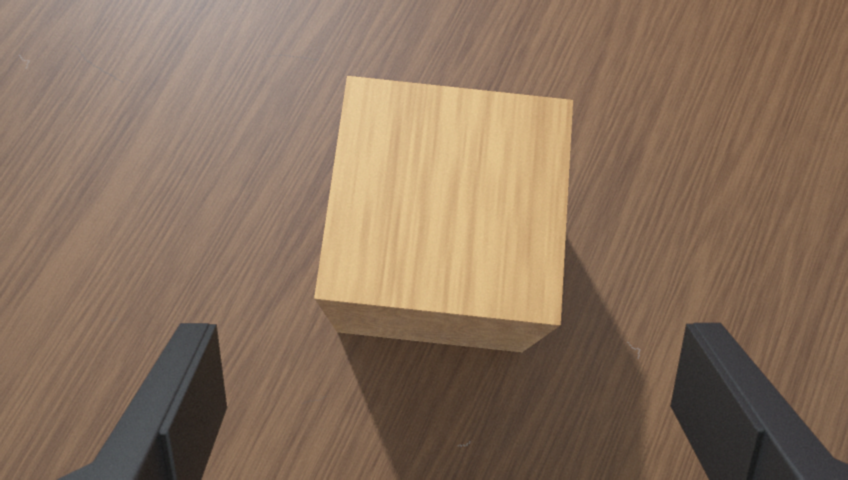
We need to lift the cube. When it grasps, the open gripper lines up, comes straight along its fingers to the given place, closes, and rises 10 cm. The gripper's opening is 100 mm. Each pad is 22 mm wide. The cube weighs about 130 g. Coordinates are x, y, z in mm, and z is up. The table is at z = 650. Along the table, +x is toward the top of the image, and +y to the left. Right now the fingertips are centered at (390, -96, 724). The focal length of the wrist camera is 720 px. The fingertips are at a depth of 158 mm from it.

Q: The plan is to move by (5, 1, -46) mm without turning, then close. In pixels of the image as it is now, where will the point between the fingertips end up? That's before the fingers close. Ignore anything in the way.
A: (438, 363)

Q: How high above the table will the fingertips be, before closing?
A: 29 mm

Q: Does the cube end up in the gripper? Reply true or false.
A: false
